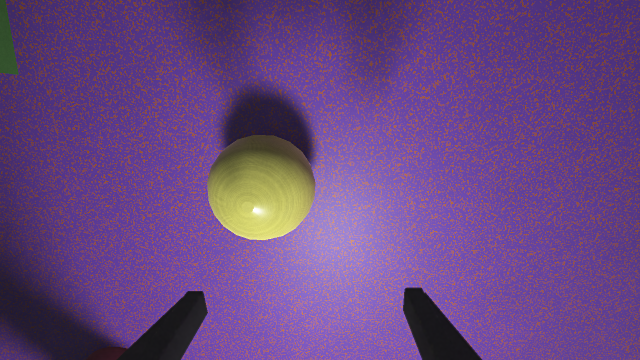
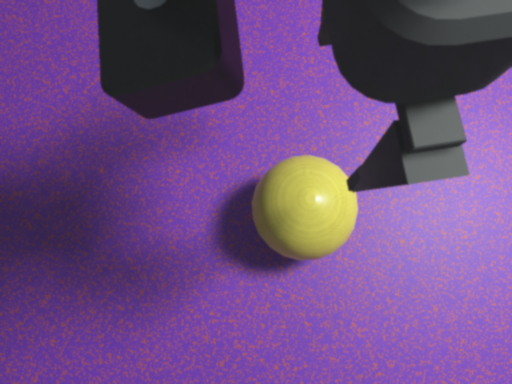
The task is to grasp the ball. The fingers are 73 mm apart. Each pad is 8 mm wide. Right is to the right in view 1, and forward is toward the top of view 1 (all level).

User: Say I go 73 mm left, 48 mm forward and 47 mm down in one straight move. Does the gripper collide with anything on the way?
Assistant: No
